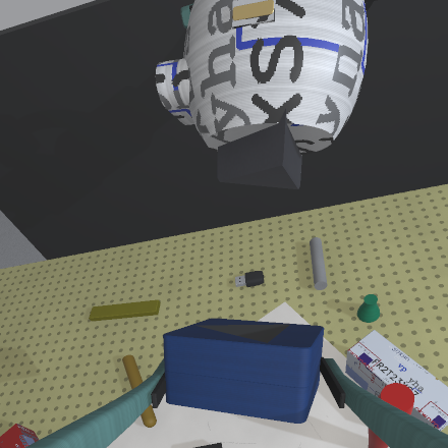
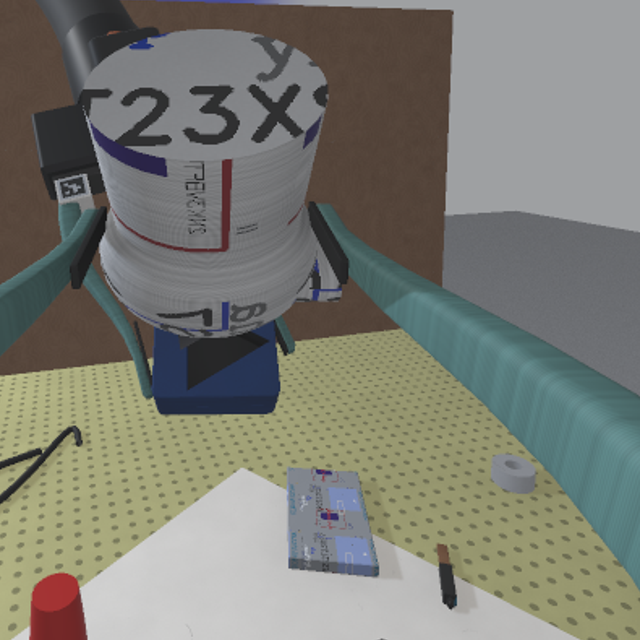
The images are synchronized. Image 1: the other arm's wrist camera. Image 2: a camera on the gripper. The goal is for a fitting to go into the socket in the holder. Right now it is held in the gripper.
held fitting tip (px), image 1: (266, 179)
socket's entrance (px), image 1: (250, 329)
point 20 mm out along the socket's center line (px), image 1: (252, 272)
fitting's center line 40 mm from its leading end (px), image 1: (272, 37)
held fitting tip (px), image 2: (209, 303)
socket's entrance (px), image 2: (214, 341)
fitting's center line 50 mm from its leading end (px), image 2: (207, 216)
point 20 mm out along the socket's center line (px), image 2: (214, 320)
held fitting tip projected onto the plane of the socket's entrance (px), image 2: (210, 361)
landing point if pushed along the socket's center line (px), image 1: (261, 326)
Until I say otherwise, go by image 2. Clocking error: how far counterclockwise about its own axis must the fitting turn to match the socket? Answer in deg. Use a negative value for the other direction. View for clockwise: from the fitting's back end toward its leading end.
0.0
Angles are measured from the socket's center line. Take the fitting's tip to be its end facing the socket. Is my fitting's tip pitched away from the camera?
Yes.
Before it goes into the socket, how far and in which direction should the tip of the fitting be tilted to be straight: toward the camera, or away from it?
1.6° toward the camera
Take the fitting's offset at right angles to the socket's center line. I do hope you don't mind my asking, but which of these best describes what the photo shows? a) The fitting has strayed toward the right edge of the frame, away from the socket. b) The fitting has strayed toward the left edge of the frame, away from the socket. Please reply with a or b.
b
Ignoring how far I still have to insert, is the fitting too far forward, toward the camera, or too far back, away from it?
It's too far forward.
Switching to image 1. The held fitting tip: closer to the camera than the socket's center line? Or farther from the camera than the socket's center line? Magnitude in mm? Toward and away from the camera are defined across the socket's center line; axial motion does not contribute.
farther, 7 mm
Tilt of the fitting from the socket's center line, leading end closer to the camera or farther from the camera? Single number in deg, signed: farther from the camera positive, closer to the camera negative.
-1.5
